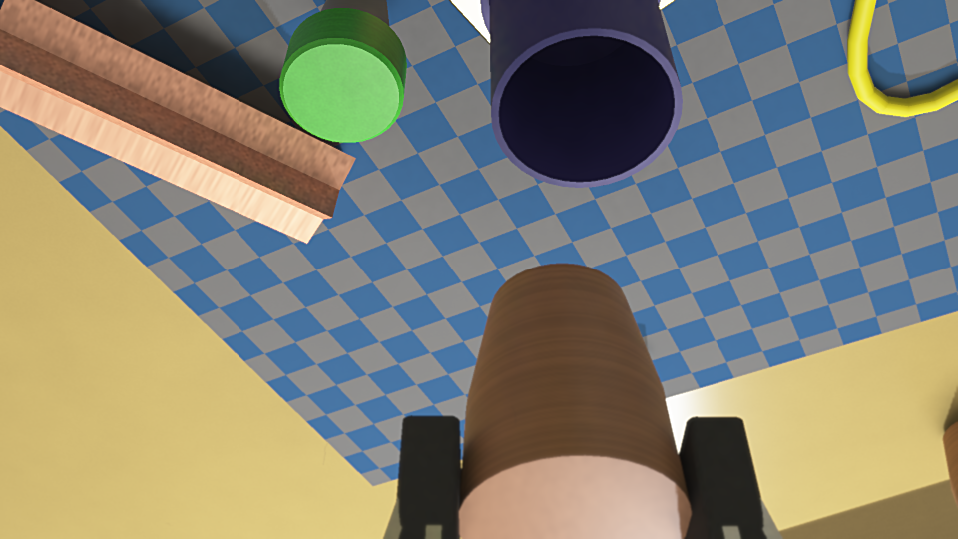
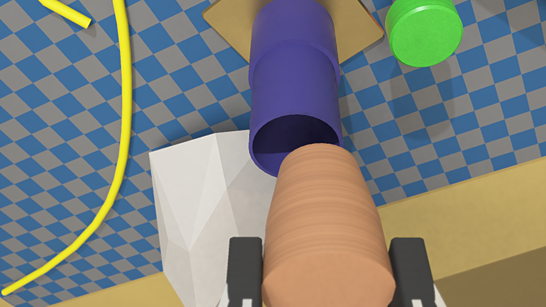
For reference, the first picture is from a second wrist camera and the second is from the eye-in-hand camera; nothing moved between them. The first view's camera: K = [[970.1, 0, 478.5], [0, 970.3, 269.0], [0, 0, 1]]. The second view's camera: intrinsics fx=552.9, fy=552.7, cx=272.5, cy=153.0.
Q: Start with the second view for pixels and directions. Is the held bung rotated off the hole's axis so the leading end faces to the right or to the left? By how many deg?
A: 0°

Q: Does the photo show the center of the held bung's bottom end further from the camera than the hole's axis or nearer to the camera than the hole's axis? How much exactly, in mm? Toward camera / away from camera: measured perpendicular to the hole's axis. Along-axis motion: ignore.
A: 19 mm nearer

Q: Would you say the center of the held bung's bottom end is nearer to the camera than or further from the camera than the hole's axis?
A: Nearer
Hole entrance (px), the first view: (586, 113)
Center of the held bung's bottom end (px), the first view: (558, 312)
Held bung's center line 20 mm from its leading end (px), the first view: (565, 404)
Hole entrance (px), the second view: (295, 147)
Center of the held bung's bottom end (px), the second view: (318, 172)
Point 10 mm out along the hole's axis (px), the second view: (296, 167)
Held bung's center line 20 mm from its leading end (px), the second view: (322, 224)
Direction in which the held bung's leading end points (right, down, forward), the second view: [0.01, -0.69, 0.72]
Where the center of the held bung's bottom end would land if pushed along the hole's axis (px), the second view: (314, 106)
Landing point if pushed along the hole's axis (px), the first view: (548, 196)

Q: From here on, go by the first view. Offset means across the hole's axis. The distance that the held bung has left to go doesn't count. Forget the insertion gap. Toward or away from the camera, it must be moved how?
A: Toward the camera
